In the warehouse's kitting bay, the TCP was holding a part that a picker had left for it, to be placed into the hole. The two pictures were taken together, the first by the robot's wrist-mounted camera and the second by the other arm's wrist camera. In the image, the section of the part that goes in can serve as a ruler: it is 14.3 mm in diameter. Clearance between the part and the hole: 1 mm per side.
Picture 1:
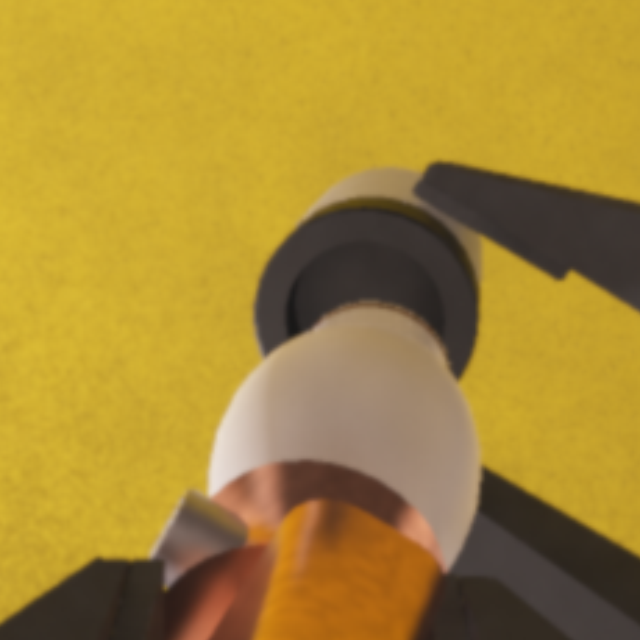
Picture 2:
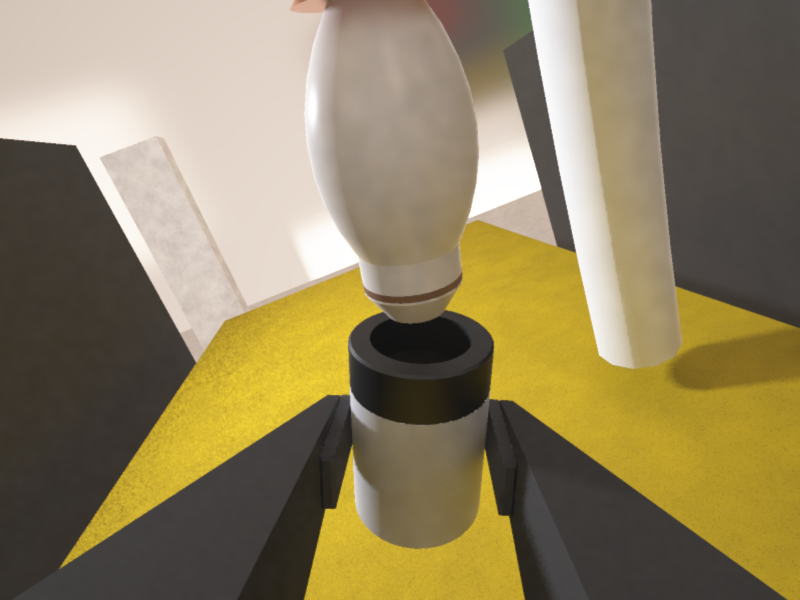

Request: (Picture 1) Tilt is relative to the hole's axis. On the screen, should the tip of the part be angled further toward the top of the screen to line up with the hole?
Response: No

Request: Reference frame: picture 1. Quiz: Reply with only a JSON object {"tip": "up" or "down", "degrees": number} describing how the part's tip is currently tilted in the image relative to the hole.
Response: {"tip": "up", "degrees": 9}

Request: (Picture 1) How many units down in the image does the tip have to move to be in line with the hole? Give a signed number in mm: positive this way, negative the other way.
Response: -1.9

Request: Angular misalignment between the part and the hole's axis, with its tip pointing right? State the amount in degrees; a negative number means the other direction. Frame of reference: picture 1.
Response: 1

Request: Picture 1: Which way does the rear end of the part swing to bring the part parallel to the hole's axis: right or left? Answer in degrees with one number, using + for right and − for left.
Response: 1

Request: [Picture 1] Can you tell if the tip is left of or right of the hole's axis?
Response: Right
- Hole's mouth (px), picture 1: [364, 319]
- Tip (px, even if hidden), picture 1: [378, 354]
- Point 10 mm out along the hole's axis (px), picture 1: [353, 343]
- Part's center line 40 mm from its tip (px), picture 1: [314, 579]
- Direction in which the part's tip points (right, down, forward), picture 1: [0.21, -0.35, 0.91]
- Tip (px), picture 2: [416, 308]
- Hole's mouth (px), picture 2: [420, 336]
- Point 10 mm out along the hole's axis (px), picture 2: [422, 278]
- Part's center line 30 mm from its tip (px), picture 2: [385, 91]
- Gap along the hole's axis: 6.3 mm
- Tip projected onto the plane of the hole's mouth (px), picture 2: [416, 345]
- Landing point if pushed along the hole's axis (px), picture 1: [384, 339]
